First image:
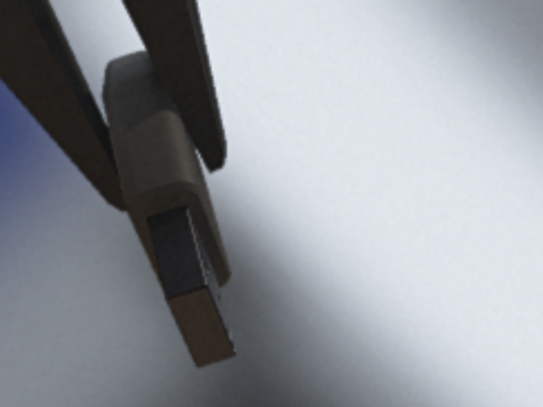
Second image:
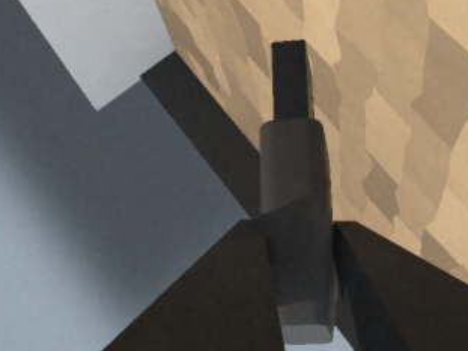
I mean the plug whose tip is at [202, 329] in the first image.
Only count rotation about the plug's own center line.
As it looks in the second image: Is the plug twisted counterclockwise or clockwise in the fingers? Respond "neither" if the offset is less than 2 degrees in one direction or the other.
counterclockwise

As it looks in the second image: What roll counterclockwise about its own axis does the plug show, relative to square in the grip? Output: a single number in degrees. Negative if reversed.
9.8
